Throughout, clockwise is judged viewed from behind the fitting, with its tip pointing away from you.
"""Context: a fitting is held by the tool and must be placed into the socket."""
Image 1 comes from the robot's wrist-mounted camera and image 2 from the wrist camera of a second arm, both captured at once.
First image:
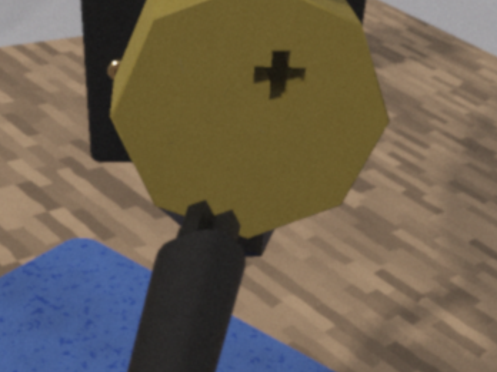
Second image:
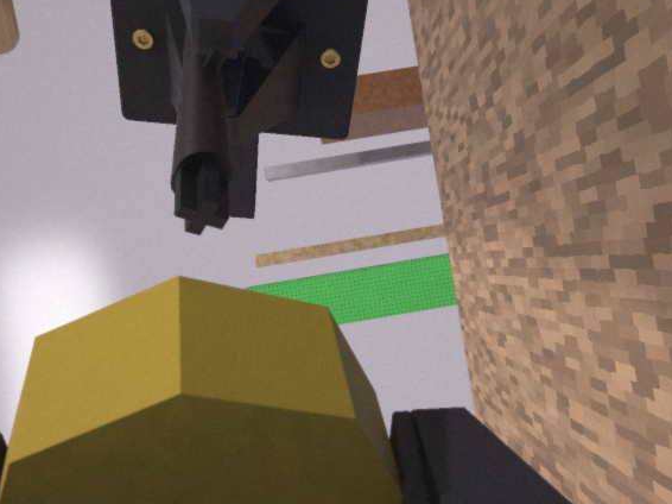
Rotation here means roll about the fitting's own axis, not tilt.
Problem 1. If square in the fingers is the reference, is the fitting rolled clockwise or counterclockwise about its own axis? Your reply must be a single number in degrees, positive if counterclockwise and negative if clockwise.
22.7

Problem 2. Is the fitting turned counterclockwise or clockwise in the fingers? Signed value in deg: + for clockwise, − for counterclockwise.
-22.7
